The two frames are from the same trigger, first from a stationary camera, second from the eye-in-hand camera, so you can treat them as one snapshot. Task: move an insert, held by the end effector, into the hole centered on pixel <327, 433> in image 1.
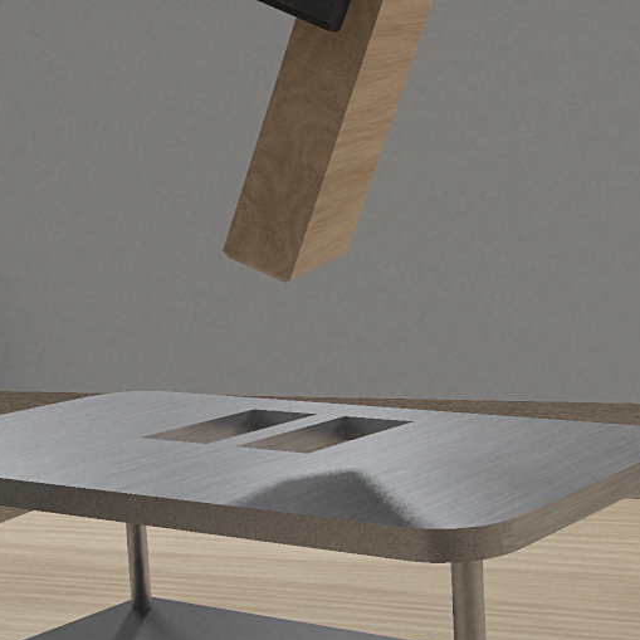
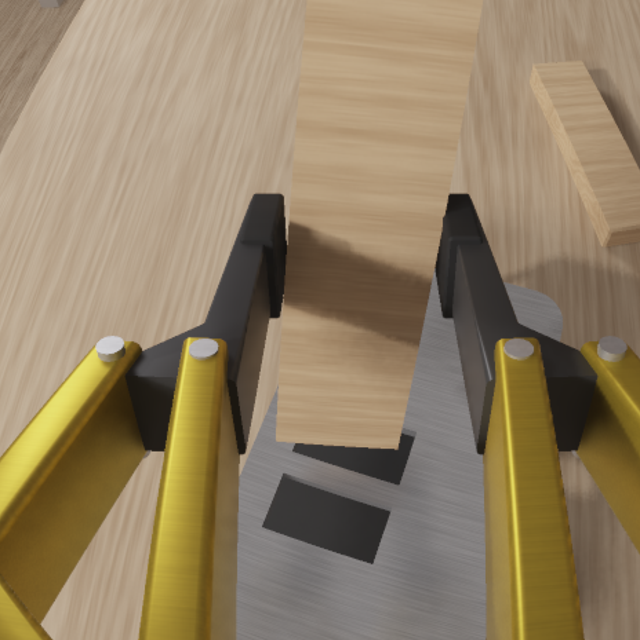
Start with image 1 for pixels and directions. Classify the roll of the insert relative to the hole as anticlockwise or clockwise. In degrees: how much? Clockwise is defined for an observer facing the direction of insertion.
18° anticlockwise

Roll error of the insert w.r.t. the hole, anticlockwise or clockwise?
Anticlockwise

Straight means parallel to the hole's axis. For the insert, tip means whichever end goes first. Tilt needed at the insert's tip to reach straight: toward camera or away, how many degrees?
Toward, 16°

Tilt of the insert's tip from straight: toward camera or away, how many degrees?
Away, 16°

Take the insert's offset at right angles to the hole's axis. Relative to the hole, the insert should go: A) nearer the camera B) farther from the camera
A
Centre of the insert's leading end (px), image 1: [285, 256]
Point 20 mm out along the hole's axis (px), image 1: [322, 338]
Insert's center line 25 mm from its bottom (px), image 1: [322, 146]
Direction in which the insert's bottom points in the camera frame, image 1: [-0.36, 0.88, 0.30]
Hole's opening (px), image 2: [354, 442]
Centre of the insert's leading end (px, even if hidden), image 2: [336, 428]
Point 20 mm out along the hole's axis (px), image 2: [354, 419]
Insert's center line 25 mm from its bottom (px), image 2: [345, 357]
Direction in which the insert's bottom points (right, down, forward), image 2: [-0.11, 0.86, 0.49]
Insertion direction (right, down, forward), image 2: [0.00, 0.58, 0.81]
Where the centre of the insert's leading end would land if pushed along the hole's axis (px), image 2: [340, 468]
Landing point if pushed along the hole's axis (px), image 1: [295, 429]

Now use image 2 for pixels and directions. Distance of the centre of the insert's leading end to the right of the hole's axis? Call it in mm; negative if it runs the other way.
-5.0

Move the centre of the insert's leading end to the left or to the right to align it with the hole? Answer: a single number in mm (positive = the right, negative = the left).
5.0

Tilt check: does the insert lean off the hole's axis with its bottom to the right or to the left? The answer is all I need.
Left

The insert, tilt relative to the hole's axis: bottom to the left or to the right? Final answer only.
Left

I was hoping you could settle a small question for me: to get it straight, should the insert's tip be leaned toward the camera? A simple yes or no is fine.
No

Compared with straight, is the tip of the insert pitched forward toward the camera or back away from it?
The tip is pitched forward toward the camera.
